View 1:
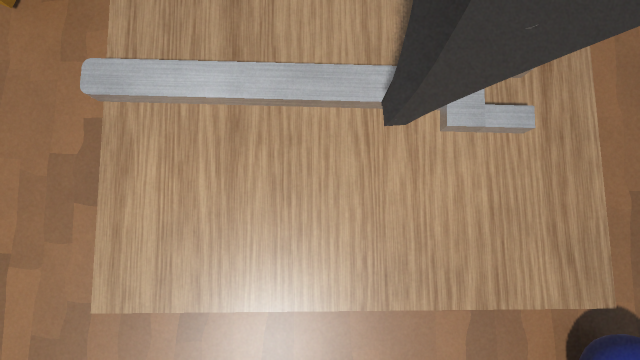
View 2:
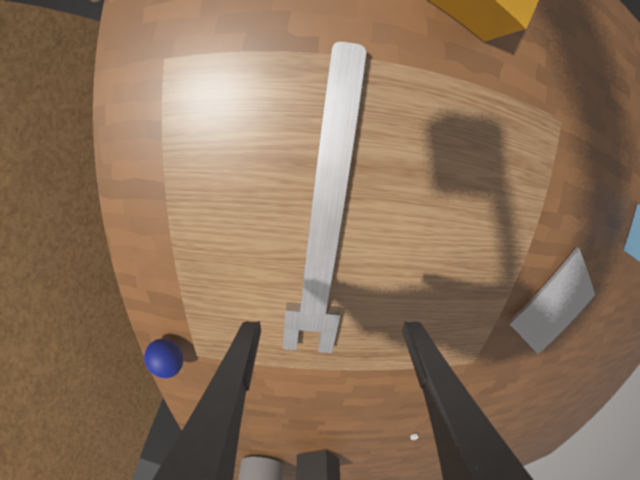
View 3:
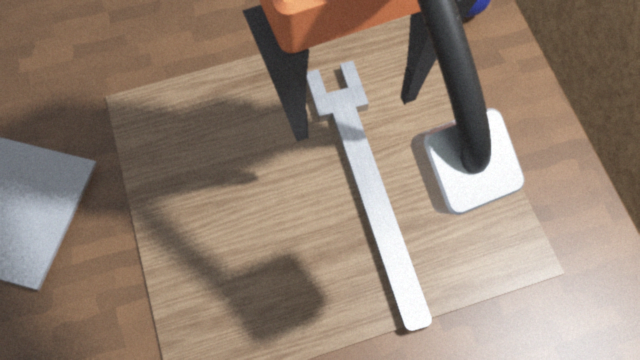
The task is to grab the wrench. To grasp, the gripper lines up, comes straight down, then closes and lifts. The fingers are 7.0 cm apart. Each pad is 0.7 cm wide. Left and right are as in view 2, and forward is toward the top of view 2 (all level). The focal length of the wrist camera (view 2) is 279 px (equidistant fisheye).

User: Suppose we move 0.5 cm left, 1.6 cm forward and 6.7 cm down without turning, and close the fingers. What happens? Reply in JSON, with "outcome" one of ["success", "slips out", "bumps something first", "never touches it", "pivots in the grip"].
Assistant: {"outcome": "success"}
